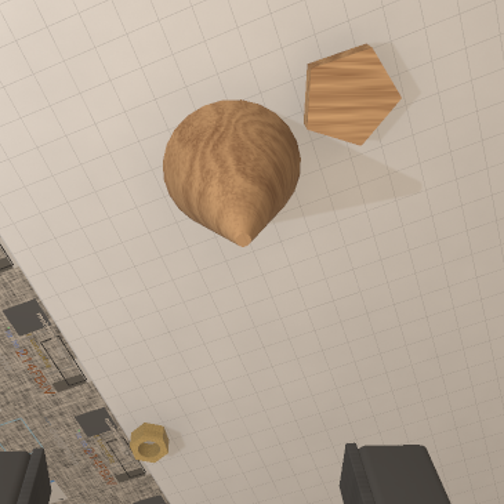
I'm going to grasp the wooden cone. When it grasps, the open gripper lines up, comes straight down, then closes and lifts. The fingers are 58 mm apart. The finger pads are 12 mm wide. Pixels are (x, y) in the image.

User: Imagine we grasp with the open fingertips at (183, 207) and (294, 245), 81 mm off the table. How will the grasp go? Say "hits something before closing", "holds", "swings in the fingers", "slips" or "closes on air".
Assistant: holds
